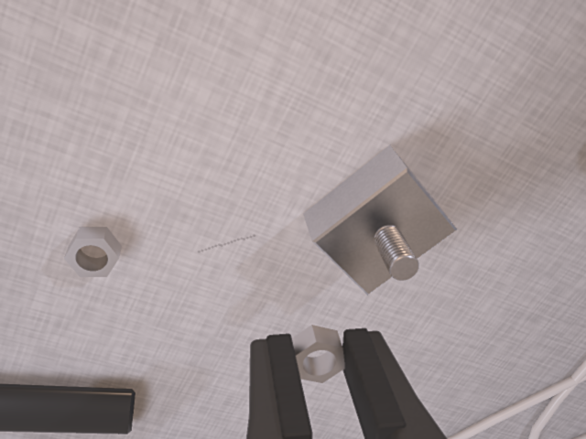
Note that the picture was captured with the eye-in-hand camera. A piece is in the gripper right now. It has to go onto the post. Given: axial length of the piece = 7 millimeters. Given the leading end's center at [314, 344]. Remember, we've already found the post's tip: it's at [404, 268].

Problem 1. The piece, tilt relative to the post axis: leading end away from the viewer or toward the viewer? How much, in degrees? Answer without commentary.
0°

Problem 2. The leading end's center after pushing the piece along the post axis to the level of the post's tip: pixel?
[313, 341]

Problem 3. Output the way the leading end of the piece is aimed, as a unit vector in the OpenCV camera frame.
[-0.14, -0.50, 0.85]

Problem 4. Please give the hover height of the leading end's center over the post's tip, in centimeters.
0.14

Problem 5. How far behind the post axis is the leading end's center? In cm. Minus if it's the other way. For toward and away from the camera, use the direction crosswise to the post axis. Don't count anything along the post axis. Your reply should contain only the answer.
1.24

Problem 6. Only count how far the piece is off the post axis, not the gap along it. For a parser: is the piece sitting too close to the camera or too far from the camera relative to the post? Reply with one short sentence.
It is too far from the camera.

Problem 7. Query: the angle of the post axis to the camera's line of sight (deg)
40

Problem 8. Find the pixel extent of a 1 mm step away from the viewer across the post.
3.1

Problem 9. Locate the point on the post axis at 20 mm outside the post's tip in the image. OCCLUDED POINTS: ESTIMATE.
[432, 320]

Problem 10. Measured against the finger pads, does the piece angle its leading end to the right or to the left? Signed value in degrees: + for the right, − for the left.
0

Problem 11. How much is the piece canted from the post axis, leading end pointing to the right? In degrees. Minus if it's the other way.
0
